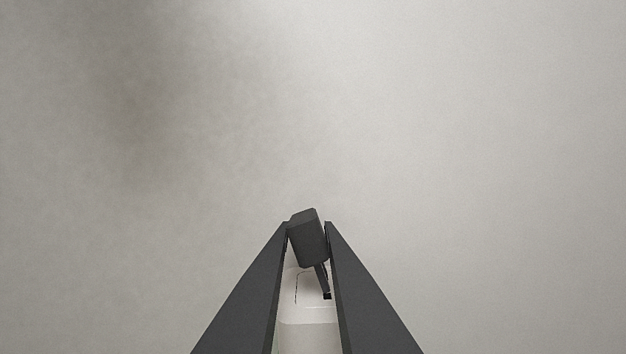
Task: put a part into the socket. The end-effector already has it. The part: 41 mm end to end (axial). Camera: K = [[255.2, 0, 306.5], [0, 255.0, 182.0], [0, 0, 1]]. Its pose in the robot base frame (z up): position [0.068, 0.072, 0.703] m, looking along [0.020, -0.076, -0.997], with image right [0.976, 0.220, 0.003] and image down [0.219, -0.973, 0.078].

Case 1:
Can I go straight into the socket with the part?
Not yet. Tilt the part's rear end 18.0 degrees right and 2.9 degrees to the near side, pivoting on its leading end. Then push it straight in.
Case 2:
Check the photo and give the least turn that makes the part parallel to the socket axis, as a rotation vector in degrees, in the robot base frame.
[4, 1, -18]
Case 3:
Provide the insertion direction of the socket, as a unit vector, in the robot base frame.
[0.26, -0.97, 0.00]
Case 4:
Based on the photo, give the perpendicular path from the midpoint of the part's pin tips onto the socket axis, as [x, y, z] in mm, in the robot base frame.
[0.0, 0.0, 0.0]
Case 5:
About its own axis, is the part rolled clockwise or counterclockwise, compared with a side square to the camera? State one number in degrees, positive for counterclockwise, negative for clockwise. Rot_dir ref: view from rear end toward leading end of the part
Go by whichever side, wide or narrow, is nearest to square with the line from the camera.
-4.8
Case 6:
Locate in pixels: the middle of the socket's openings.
[325, 286]
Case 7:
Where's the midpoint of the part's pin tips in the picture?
[325, 282]
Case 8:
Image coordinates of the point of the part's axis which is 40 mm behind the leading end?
[302, 217]
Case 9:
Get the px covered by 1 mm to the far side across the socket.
0.8
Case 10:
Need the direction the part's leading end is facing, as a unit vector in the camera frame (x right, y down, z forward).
[0.34, 0.94, 0.01]
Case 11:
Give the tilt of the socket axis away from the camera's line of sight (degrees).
63.3 degrees
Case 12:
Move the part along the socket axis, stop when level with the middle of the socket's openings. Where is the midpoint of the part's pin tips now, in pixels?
[325, 286]
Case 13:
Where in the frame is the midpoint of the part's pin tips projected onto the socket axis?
[325, 282]
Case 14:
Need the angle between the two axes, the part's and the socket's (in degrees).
18.3 degrees
